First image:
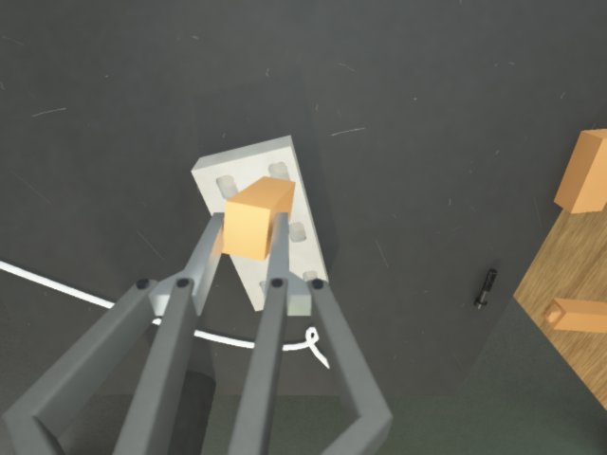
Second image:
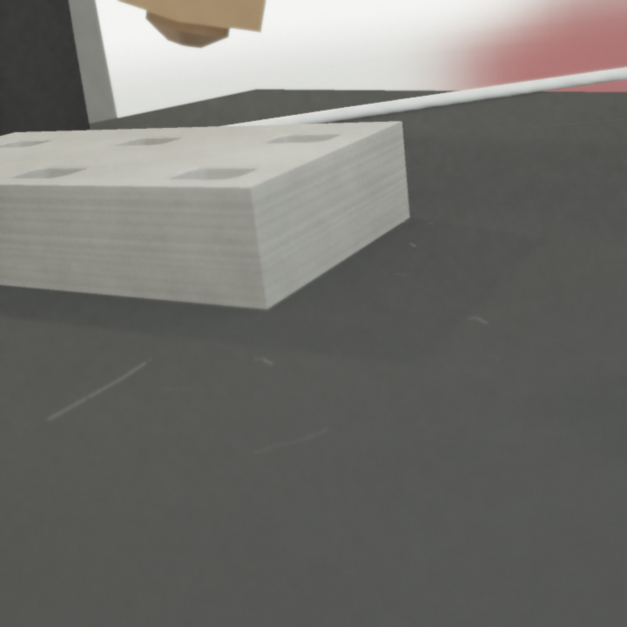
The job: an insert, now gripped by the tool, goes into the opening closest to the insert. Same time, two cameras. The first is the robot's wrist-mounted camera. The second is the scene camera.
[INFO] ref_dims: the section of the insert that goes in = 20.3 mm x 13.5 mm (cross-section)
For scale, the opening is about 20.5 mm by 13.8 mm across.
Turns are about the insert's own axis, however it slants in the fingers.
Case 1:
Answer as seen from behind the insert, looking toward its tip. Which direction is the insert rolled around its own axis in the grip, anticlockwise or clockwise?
clockwise
